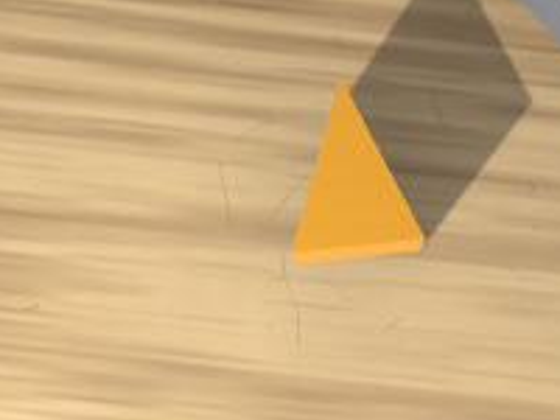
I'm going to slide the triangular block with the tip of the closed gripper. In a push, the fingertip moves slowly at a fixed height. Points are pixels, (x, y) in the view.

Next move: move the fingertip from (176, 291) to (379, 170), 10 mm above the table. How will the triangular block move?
It slides along with almost no turn.
